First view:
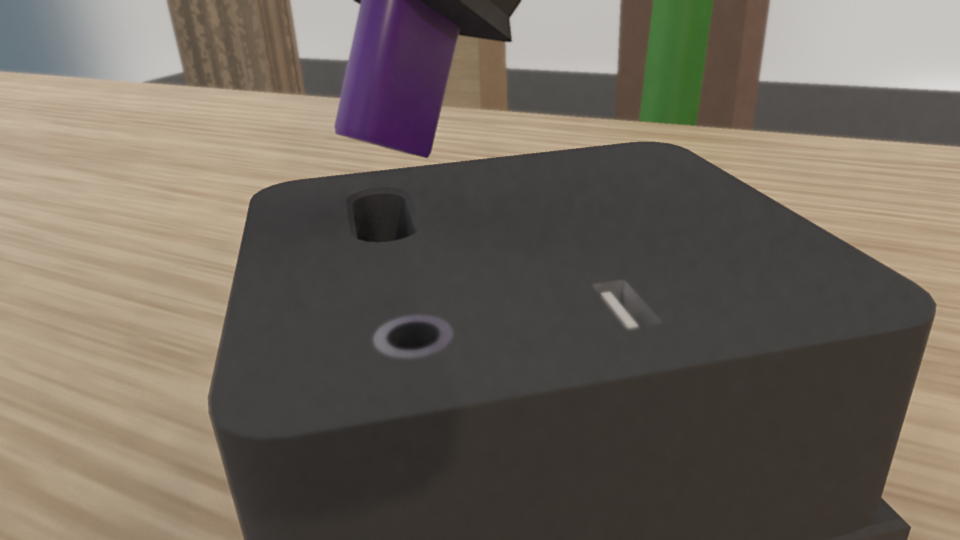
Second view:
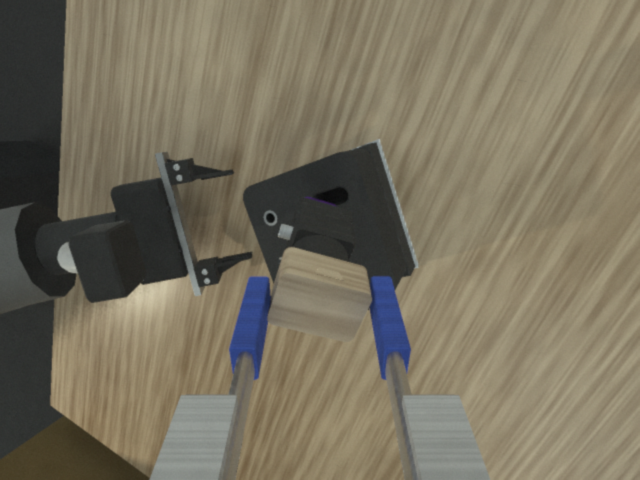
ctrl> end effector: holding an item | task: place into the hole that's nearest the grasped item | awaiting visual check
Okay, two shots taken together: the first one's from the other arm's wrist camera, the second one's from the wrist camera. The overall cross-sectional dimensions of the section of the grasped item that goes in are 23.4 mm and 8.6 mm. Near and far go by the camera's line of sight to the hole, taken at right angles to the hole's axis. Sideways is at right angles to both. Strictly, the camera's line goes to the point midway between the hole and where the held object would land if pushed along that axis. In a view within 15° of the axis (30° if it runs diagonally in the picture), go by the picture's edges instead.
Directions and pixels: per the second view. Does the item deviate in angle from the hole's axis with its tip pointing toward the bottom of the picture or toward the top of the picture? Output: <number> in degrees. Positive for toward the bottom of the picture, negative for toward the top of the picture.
-22
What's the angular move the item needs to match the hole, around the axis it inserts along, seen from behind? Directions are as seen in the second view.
41 degrees counterclockwise
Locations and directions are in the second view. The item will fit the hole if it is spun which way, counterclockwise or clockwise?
counterclockwise
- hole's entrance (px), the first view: (381,212)
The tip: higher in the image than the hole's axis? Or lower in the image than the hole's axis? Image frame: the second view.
lower
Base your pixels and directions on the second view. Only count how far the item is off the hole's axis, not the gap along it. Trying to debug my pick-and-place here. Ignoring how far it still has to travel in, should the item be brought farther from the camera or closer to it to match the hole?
Closer
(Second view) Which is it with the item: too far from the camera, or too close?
Too far from the camera, 2.0 mm.
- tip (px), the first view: (384,146)
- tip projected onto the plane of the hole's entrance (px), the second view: (327,202)
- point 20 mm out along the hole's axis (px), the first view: (368,102)
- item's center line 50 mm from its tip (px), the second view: (319,251)
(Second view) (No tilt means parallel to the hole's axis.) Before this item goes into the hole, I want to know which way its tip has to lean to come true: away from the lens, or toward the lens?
Toward the lens
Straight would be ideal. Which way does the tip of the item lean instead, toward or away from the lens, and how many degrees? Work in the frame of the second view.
Away from the lens, 14°
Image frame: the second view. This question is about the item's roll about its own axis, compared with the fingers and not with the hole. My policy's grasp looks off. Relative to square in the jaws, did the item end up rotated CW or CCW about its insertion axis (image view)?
CW
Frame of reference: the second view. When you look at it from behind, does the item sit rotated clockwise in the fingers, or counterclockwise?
clockwise
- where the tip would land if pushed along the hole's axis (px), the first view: (391,214)
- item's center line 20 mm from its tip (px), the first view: (410,30)
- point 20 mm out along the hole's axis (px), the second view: (316,205)
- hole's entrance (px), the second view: (328,199)
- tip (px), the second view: (319,206)
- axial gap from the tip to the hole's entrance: 12.6 mm
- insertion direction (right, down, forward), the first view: [0.04, 0.89, 0.45]
